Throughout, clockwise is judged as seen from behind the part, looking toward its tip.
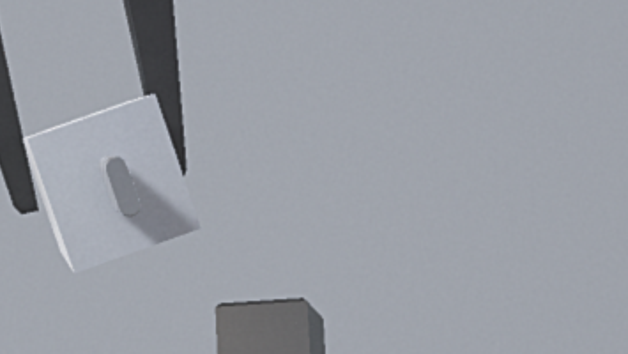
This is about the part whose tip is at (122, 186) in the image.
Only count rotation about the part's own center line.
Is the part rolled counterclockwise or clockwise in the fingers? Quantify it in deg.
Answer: clockwise, 7.1°
